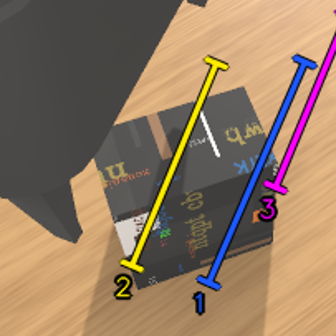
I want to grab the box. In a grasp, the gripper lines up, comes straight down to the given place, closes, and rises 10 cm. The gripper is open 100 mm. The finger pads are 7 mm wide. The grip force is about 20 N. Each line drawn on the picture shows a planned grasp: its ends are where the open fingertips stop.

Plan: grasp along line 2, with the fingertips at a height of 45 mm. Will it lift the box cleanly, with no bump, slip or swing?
Yes.
